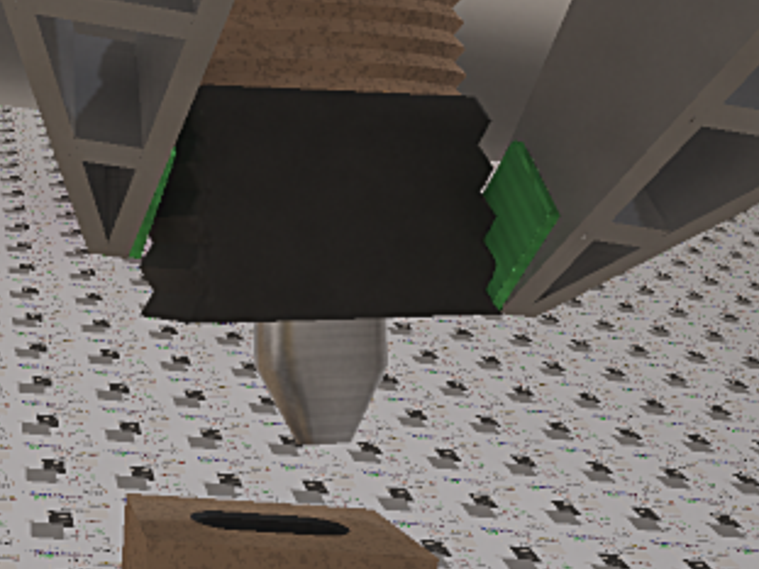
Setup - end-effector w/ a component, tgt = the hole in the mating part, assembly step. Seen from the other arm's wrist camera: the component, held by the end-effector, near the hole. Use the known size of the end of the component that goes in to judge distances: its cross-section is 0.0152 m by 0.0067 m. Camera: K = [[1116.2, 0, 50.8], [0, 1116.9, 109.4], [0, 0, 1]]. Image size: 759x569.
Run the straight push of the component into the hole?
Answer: No. Tilt the component's back end 4.3° to the right, pivoting on its leading end. Turn it 16.5° clockwise, as seen from its back end. Move the component 5.2 mm to the left and 2.3 mm toward the viewer. Then push it straight in.
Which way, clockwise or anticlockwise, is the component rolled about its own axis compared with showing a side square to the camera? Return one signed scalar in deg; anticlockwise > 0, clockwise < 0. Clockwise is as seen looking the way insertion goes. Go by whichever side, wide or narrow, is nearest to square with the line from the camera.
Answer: 31.8
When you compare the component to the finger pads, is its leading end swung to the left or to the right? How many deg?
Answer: 8.6° right
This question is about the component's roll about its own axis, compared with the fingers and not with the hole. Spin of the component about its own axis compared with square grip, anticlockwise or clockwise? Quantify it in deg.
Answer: 11.5° anticlockwise
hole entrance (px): (269,523)
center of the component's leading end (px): (324,442)
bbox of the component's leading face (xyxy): [296, 438, 351, 445]
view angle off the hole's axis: 77.4°
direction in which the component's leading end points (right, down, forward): [0.01, 0.99, -0.12]
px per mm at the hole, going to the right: 9.8
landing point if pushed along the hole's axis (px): (320,524)
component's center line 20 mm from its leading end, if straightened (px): (331,252)
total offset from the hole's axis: 5.7 mm
